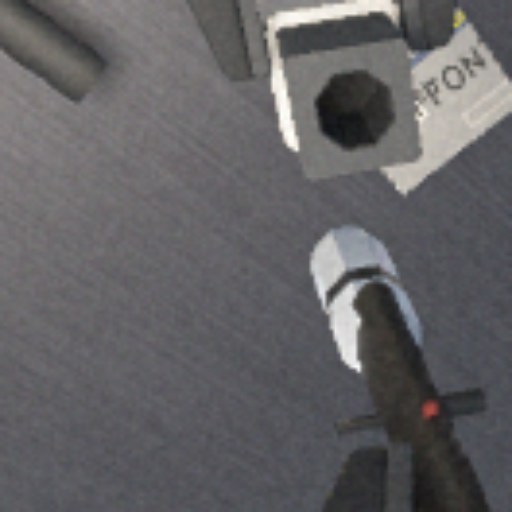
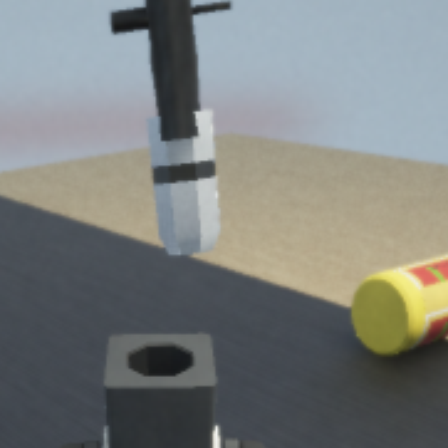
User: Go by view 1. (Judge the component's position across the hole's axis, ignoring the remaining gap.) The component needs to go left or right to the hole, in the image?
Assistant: Right

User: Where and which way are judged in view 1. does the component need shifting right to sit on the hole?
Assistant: yes

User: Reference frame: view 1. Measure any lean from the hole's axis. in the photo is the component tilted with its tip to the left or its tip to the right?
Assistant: left

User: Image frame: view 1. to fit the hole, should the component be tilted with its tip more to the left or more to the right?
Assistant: right

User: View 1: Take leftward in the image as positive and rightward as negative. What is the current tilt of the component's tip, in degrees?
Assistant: 4°

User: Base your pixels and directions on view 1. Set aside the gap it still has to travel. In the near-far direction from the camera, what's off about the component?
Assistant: It's too far from the camera.

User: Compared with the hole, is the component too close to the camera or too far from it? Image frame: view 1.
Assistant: Too far

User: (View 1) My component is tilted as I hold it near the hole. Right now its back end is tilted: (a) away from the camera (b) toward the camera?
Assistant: a

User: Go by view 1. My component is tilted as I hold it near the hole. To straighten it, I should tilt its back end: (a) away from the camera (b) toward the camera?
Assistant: b

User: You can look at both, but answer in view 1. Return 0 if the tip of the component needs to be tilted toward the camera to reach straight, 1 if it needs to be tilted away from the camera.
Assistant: 1
